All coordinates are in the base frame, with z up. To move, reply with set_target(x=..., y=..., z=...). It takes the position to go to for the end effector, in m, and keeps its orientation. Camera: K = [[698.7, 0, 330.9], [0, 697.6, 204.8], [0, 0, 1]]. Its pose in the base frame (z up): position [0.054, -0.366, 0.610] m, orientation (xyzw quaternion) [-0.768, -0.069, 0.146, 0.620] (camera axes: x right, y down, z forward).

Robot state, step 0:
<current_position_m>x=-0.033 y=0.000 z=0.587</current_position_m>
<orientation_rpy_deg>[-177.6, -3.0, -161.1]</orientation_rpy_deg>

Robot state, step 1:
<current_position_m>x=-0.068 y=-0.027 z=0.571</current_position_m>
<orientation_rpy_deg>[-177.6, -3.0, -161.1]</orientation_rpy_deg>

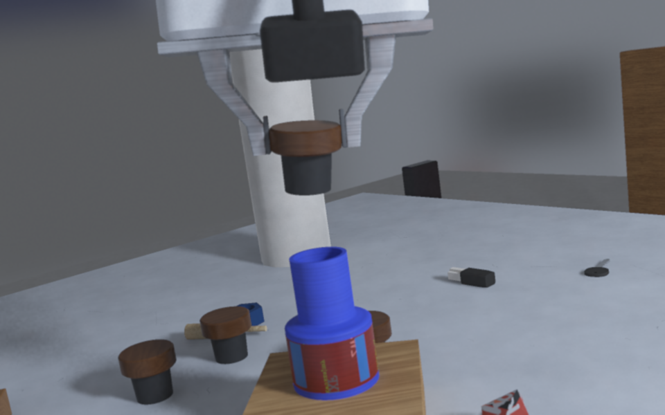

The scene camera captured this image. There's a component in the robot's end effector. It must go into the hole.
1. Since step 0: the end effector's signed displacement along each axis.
x=-0.035 y=-0.027 z=-0.016
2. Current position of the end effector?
x=-0.068 y=-0.027 z=0.571
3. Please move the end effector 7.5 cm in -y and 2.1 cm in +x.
set_target(x=-0.047, y=-0.102, z=0.571)
